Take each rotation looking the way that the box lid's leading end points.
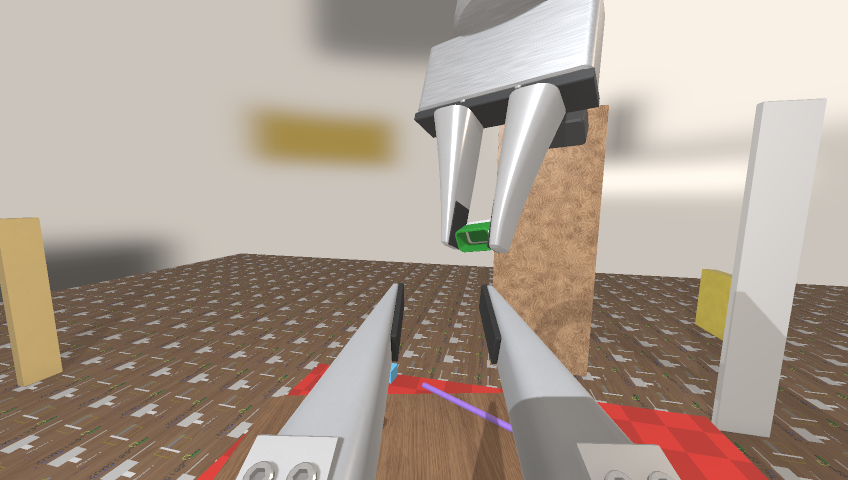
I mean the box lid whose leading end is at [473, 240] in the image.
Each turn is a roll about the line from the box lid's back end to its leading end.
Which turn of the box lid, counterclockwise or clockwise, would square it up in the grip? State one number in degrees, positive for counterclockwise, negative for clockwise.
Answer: 8.3
